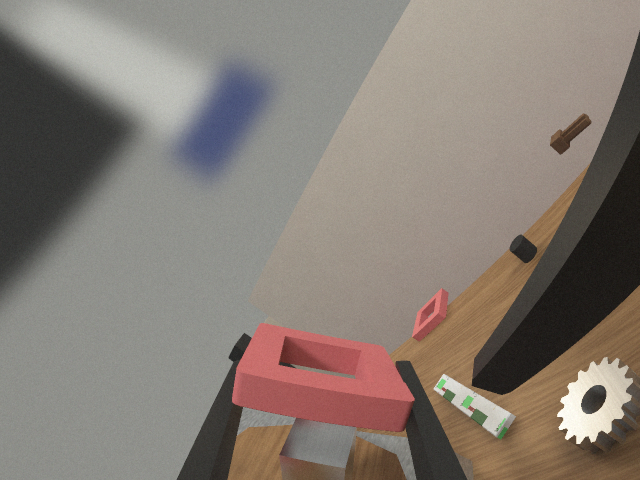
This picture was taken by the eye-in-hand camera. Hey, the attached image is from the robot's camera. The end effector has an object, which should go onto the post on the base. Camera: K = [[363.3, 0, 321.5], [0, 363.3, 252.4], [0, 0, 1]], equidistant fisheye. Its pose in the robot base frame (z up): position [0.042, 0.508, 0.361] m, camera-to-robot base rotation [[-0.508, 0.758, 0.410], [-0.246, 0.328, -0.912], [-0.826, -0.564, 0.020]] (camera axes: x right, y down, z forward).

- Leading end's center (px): (318, 384)
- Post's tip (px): (320, 438)
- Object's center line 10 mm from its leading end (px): (324, 358)
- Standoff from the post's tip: 15.1 mm
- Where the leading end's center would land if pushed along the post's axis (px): (318, 415)
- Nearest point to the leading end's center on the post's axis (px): (320, 407)
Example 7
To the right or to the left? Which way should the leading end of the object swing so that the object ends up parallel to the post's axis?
Right
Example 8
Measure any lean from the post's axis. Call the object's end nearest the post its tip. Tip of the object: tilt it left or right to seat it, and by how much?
Right by 12°
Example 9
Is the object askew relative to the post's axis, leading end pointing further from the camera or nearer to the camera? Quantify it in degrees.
16 deg nearer
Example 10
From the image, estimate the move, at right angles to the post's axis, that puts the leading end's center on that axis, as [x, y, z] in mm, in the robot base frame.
[-1.7, 10.6, -2.8]
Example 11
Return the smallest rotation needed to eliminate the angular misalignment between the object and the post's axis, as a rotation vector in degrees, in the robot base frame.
[-10, 8, -16]
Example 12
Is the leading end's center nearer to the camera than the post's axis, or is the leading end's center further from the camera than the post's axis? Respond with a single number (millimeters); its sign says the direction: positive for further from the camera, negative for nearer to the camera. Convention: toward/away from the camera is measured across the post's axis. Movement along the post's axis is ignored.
11.1
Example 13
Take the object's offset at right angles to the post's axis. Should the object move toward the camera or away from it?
toward
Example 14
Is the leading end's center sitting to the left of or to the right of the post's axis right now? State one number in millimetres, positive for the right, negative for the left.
-0.5
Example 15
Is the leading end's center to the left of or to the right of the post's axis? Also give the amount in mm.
0.5 mm left
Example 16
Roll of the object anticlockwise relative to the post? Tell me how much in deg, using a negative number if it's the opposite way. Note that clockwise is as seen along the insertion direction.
14
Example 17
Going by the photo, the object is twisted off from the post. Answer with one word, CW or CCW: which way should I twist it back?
CW
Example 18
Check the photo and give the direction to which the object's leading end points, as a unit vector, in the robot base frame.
[0.87, 0.31, -0.38]
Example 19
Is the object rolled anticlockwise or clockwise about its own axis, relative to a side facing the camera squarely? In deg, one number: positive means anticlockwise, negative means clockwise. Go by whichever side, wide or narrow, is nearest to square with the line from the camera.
7
